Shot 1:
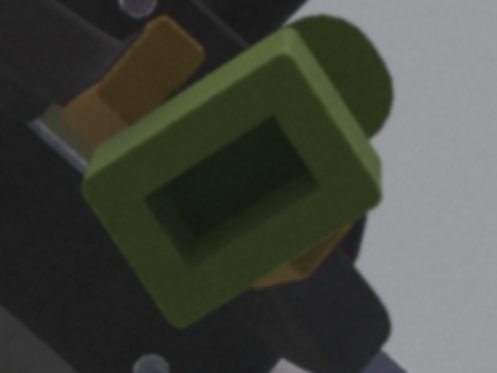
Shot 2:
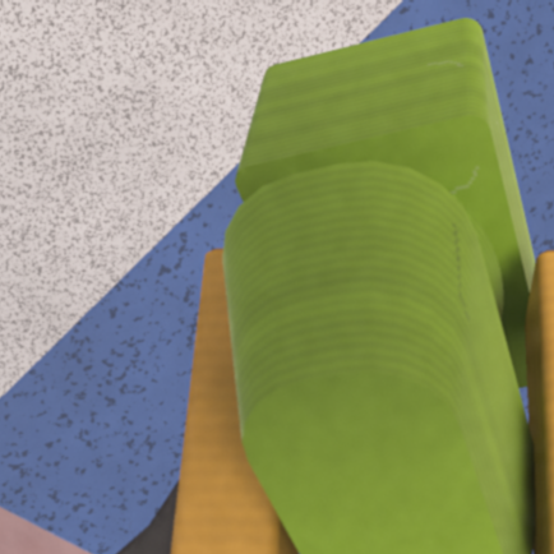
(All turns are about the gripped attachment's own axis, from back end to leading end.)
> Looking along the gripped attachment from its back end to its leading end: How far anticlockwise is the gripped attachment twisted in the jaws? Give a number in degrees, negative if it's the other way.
15
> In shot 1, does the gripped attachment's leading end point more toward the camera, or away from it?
Toward
